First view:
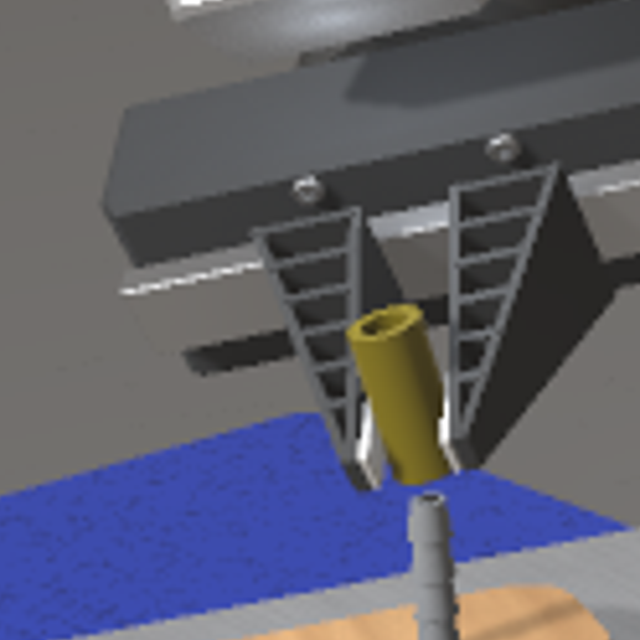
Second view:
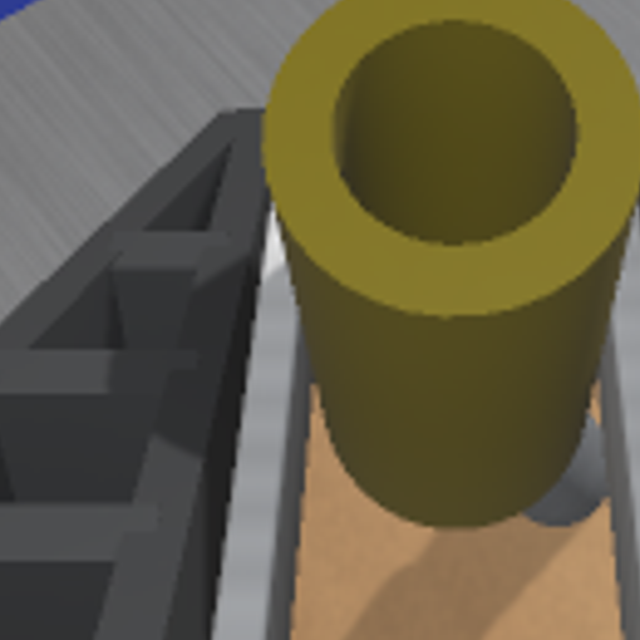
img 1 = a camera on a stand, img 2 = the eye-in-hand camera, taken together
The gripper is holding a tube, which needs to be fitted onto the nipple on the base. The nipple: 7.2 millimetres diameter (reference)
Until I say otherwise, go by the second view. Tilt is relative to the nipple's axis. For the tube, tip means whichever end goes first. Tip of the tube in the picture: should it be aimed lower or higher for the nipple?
higher
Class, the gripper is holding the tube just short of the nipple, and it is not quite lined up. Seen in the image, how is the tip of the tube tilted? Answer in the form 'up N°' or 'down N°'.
down 9°
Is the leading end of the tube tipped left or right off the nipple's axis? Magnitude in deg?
left, 10°
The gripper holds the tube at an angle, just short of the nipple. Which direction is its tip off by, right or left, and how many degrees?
Left, 10 degrees
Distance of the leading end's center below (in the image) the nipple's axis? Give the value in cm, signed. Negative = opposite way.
0.0
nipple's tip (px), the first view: (427, 499)
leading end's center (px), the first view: (430, 467)
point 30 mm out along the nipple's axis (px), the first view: (413, 317)
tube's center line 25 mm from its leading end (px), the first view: (385, 328)
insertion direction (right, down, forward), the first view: [0.05, 0.99, 0.14]
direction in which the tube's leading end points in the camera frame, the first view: [0.23, 0.93, 0.28]
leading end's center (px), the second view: (455, 389)
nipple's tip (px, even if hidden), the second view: (491, 407)
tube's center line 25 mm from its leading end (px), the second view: (454, 139)
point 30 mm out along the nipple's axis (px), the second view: (338, 271)
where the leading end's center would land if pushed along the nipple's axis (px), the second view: (474, 406)
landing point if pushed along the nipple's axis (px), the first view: (432, 499)
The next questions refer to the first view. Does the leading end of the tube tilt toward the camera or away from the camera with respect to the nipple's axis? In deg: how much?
away, 6°
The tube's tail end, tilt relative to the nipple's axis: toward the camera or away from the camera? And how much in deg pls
toward, 6°
